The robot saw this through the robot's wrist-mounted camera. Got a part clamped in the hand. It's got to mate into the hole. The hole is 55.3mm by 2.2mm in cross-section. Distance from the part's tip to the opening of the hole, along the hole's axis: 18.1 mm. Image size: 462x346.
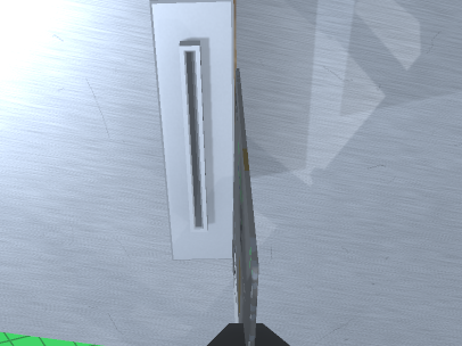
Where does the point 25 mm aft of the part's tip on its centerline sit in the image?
(238, 214)
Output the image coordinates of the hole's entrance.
(194, 148)
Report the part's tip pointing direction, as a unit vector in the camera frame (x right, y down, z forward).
[0.00, -0.62, 0.78]
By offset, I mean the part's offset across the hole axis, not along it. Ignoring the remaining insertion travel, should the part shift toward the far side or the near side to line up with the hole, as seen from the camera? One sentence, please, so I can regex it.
It should shift toward the far side.
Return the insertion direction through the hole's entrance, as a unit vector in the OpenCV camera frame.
[0.00, -0.62, 0.78]
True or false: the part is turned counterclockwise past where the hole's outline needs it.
False
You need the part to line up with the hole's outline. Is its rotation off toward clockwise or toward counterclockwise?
It's off toward clockwise.
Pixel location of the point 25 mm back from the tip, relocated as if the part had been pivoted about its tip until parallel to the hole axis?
(238, 214)
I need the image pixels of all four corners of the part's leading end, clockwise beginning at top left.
(235, 73), (239, 73), (235, 247), (232, 247)
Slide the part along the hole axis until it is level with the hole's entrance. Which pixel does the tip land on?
(233, 142)
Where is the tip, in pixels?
(235, 168)
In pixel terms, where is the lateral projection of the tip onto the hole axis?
(192, 175)
